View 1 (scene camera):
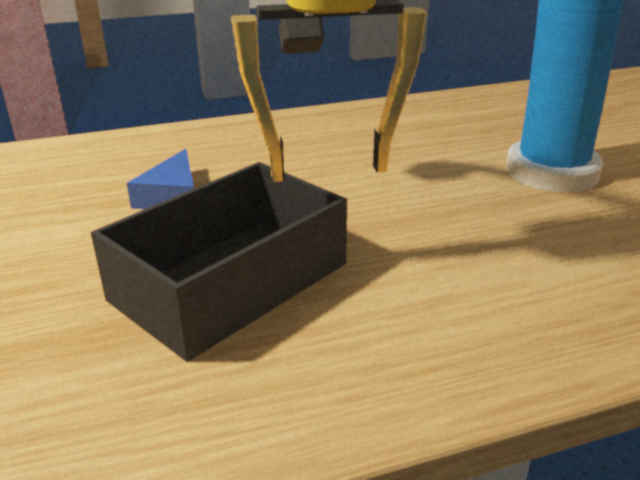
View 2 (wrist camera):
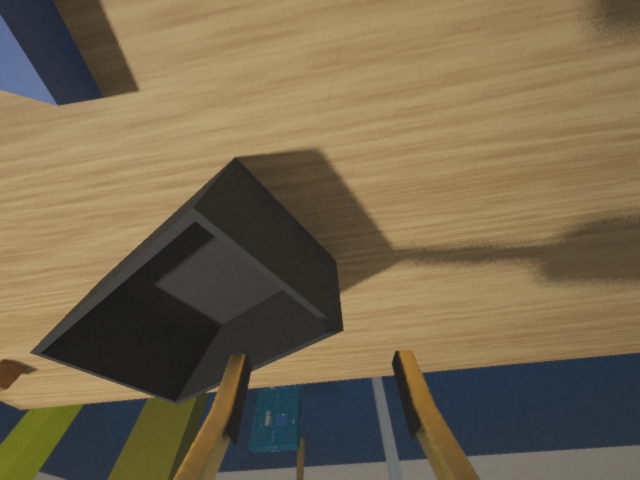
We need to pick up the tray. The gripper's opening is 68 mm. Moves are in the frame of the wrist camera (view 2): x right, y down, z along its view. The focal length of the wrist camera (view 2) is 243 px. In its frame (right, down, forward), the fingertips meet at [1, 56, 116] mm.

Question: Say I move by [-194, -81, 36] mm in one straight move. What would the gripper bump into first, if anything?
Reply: The tray
